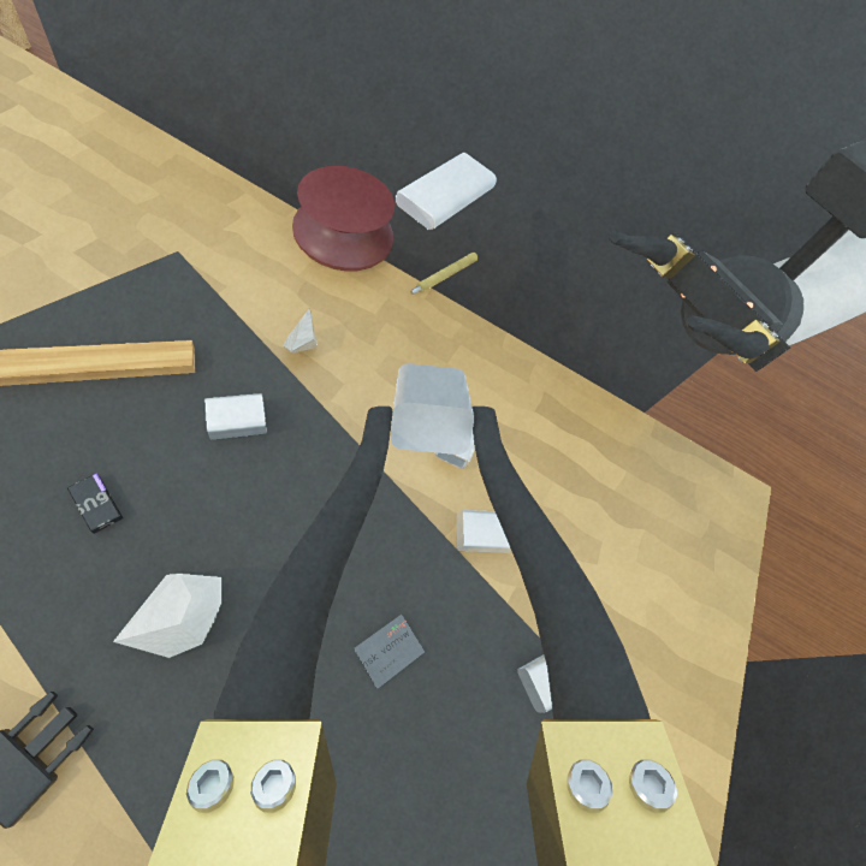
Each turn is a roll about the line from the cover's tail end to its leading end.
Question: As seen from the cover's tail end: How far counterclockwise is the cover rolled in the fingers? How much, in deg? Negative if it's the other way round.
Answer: -7
